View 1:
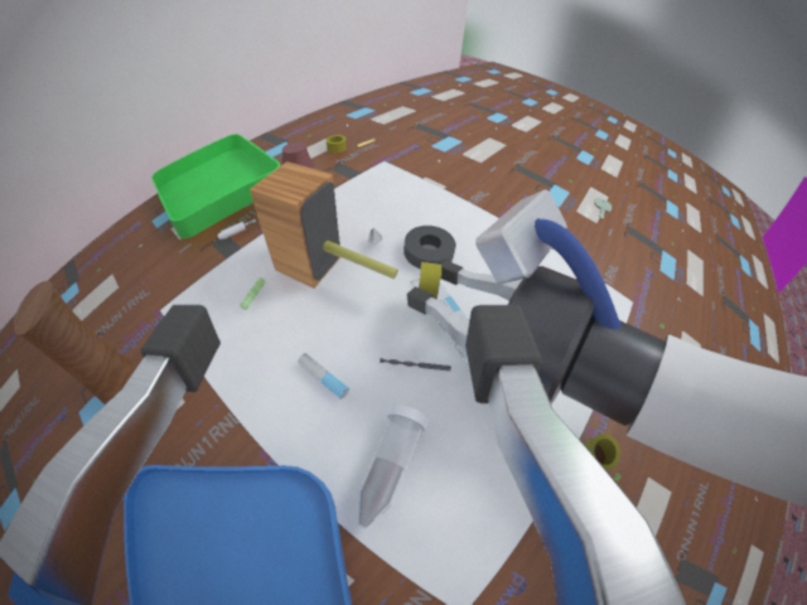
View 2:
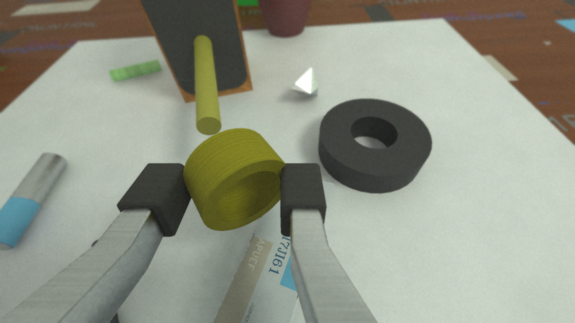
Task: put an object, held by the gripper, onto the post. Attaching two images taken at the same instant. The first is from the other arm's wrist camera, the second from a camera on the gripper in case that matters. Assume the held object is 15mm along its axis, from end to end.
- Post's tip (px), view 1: (395, 274)
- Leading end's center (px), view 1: (419, 280)
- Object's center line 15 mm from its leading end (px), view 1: (438, 283)
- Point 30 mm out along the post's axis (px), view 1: (431, 289)
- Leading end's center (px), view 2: (228, 164)
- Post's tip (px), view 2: (209, 126)
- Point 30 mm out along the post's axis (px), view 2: (214, 196)
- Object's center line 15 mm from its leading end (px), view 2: (250, 197)
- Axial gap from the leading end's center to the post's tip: 18 mm
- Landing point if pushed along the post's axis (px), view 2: (223, 127)
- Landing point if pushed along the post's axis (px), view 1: (398, 271)

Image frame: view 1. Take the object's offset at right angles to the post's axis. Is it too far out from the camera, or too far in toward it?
Too far out from the camera, 4 mm.

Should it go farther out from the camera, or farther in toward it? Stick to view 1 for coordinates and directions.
Farther in toward the camera, 4 mm.

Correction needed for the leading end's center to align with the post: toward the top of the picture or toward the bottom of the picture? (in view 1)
Down

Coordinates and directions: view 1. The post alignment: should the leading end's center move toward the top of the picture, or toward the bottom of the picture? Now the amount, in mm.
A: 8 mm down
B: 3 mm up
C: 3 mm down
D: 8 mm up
C

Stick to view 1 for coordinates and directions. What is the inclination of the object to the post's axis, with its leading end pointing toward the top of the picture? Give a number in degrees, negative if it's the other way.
-15.1

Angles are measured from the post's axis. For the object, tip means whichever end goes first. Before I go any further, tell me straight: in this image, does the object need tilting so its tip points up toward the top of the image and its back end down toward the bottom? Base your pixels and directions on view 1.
Yes

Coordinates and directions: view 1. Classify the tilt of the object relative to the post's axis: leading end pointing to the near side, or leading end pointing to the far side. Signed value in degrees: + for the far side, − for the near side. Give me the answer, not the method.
-12.5

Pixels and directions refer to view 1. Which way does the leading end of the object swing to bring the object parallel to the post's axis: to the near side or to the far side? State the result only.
Far side

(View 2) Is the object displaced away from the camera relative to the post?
Yes

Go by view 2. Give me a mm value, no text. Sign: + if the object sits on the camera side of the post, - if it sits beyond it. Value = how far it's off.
-1

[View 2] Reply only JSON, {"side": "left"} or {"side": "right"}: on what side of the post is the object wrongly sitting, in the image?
{"side": "right"}
